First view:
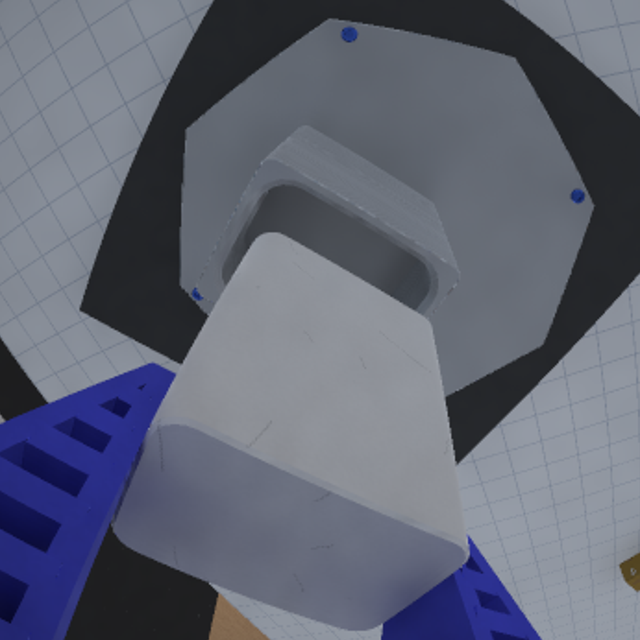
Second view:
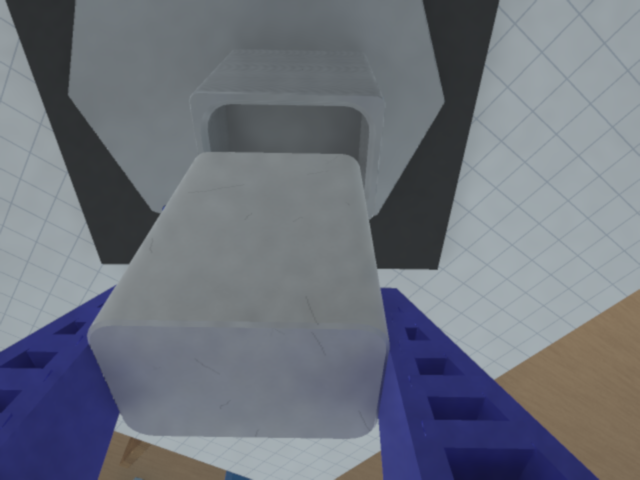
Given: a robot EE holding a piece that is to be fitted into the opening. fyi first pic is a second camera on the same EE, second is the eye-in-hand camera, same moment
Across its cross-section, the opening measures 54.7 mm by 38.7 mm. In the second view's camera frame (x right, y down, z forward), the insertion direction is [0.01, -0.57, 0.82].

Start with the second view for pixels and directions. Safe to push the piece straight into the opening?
Yes. It's lined up and straight, so slide it straight in.
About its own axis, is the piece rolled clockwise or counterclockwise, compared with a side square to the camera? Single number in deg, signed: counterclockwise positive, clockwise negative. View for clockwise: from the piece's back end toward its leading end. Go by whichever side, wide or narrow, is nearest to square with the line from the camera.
11
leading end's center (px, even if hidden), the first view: (321, 326)
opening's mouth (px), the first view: (324, 281)
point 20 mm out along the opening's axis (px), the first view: (317, 314)
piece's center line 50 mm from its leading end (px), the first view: (294, 479)
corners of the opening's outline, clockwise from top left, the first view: (272, 174), (444, 277), (369, 373), (210, 288)
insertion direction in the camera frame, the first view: [0.01, -0.57, 0.82]
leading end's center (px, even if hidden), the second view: (278, 201)
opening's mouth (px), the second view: (289, 162)
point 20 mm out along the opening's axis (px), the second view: (284, 189)
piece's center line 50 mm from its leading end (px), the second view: (256, 325)
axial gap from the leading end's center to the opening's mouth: 26.1 mm
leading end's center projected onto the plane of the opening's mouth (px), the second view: (285, 164)
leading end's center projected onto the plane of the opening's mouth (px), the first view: (329, 281)
